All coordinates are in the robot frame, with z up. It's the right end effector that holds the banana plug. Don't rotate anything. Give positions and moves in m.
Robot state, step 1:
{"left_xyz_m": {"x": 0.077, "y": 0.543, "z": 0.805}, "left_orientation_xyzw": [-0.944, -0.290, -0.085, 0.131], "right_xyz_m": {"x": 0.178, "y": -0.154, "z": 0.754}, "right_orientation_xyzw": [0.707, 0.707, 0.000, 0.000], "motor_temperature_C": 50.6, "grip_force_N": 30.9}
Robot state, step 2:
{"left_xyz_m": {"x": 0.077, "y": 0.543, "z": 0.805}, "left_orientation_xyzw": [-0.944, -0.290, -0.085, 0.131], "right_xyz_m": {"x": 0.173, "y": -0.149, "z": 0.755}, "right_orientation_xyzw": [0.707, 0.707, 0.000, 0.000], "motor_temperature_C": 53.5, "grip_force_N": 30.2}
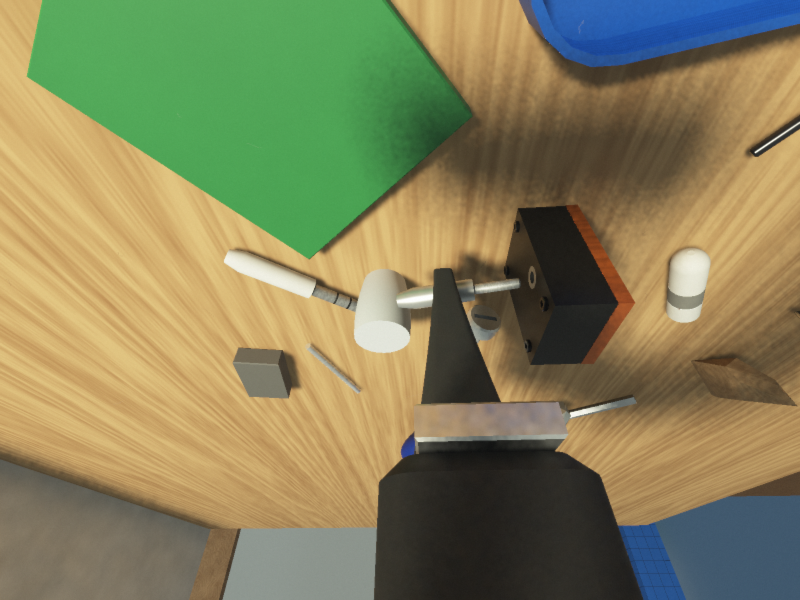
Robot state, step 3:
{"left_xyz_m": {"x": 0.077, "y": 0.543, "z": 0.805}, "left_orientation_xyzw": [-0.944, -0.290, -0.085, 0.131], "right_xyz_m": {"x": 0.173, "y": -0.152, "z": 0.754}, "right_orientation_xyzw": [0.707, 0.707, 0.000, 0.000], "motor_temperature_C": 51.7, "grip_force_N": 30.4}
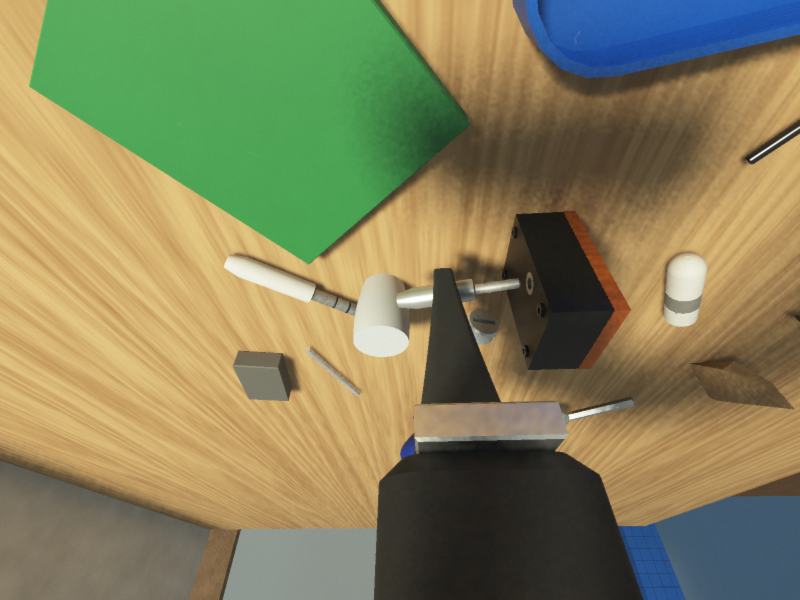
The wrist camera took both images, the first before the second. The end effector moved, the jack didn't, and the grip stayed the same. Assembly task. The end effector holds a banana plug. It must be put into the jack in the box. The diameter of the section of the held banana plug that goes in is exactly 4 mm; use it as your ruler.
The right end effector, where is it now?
{"x": 0.173, "y": -0.152, "z": 0.754}
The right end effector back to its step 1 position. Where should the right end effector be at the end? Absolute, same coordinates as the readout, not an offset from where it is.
{"x": 0.178, "y": -0.154, "z": 0.754}
